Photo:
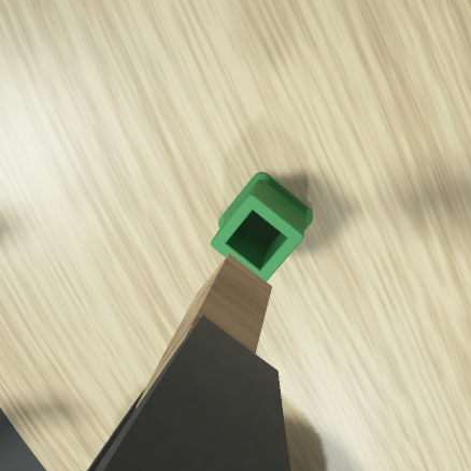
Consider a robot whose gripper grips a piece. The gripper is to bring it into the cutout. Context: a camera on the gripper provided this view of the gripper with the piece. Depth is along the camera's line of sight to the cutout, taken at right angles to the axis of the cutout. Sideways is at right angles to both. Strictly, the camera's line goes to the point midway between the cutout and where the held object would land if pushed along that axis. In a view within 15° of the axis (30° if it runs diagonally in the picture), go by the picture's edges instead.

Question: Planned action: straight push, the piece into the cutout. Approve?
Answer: Yes. It's lined up and straight, so slide it straight in.
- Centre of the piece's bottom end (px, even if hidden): (234, 288)
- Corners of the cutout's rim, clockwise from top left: (252, 210), (287, 238), (260, 270), (225, 243)
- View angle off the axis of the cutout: 19 deg
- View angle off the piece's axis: 24 deg
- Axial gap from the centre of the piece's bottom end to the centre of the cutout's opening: 0.0391 m
